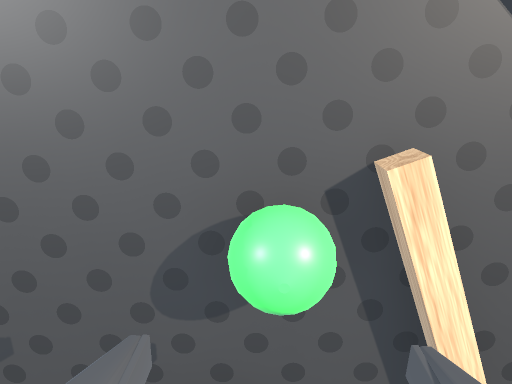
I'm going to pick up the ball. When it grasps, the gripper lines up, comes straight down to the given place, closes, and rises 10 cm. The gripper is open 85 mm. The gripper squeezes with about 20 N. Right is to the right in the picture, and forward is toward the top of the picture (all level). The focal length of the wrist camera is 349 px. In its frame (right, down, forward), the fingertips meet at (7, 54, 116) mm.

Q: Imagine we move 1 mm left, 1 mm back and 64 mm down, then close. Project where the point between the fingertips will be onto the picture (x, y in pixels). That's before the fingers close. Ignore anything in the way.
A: (272, 263)

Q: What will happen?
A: It's held firmly, and lifts cleanly.

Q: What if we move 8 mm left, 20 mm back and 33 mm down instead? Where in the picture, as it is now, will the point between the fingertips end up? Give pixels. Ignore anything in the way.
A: (257, 335)

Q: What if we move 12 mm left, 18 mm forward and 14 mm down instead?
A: (245, 282)

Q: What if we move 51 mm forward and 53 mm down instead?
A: (276, 168)
